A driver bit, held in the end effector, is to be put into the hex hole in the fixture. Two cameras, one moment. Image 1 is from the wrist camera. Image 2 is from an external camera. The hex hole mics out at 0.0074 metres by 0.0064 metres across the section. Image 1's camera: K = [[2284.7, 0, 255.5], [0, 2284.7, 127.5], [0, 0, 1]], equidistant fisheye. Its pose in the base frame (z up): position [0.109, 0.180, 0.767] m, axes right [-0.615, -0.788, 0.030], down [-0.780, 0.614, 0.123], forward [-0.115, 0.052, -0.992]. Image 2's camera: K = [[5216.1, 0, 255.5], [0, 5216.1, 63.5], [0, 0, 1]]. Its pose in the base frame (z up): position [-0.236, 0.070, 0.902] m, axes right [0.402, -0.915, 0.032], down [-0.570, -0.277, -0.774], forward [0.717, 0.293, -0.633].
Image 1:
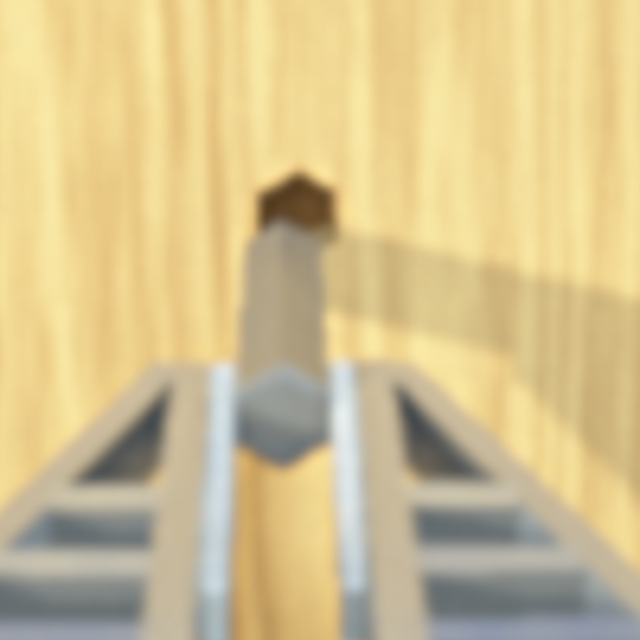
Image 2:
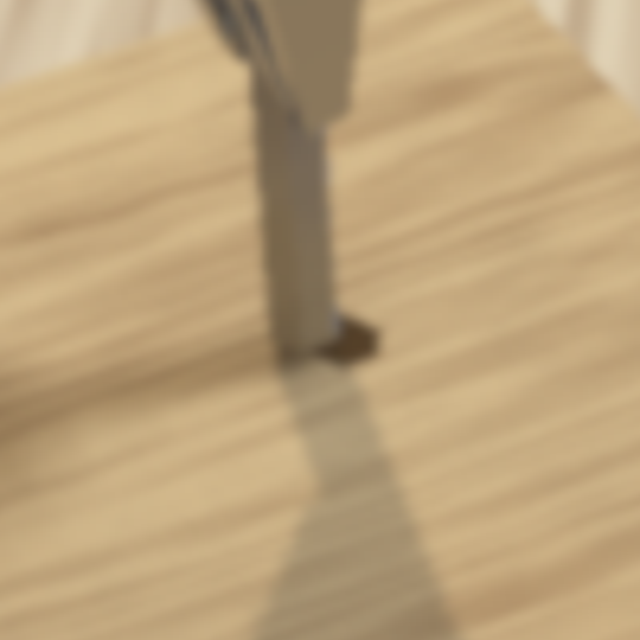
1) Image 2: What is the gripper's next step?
Tilt the driver bit's tail end 5.1° right, pivoting on its leading end. Move the driver bit 0.4 cm right and 0.1 cm away from the camera. Then slide it straight in.
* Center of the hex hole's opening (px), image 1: (298, 216)
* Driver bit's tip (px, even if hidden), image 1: (282, 263)
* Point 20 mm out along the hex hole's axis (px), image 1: (312, 263)
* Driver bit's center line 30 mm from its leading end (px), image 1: (282, 385)
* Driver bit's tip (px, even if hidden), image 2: (303, 329)
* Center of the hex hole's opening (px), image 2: (343, 341)
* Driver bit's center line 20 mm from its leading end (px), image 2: (291, 155)
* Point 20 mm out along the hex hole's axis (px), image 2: (353, 167)
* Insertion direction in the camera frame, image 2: [-0.03, 0.77, 0.63]
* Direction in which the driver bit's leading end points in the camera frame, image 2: [0.06, 0.77, 0.63]
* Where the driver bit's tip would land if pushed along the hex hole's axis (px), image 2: (303, 343)
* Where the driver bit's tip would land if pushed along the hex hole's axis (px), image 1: (281, 259)
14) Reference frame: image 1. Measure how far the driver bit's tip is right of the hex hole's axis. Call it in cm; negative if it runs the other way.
-0.1
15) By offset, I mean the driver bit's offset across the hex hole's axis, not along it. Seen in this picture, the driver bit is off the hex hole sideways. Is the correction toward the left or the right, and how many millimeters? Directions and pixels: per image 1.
Toward the right, 1 mm
